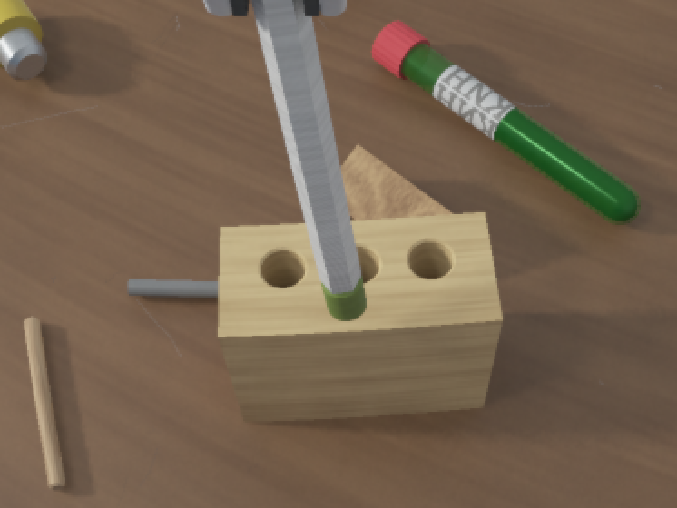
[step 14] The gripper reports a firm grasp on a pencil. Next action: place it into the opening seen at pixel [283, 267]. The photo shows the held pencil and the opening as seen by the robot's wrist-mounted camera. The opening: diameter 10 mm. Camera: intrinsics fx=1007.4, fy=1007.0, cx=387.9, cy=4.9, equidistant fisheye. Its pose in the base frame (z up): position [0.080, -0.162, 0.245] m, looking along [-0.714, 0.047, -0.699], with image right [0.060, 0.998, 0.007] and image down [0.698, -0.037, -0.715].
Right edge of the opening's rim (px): (305, 265)
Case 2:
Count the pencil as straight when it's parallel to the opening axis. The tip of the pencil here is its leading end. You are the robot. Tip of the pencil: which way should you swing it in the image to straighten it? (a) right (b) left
b
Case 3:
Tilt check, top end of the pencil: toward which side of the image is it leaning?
Left
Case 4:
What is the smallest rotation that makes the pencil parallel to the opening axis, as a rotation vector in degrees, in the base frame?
[-5, 3, 0]
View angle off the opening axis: 31 degrees
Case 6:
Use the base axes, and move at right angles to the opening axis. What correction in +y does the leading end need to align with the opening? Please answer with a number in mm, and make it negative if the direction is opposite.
-14.2
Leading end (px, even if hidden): (347, 307)
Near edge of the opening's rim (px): (284, 286)
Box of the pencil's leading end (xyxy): [333, 294, 362, 319]
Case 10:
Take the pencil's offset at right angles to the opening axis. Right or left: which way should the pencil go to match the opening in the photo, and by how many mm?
Left, 12.5 mm
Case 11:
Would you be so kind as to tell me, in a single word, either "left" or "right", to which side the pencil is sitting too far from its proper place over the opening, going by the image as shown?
right
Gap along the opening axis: 21.1 mm
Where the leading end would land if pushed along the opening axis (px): (350, 353)
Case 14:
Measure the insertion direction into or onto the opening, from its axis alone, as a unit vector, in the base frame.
[0.00, 0.00, -1.00]
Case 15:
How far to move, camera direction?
23.2 mm away from the camera.
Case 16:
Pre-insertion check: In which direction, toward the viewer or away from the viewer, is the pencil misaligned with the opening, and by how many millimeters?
Toward the viewer, 23.2 mm
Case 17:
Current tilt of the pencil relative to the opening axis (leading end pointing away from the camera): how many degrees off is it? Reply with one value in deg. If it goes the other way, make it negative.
-4
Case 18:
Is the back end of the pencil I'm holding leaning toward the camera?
No.
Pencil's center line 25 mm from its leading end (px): (330, 232)
